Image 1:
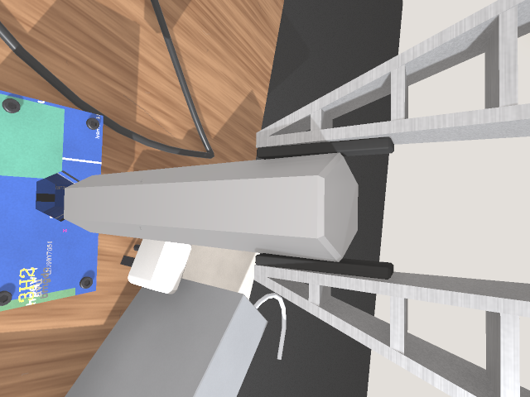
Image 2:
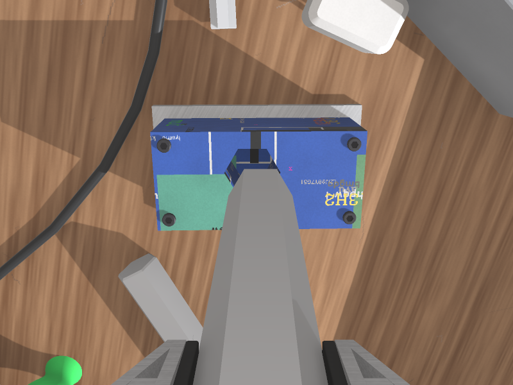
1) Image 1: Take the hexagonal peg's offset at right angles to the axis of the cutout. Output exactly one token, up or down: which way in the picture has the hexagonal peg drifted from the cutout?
down
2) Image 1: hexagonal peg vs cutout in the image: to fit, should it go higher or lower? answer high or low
high
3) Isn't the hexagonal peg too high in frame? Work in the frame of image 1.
No
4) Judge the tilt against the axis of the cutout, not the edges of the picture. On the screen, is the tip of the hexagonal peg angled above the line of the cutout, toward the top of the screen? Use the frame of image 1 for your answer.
No
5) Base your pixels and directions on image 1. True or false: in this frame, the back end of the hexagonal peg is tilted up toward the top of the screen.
True
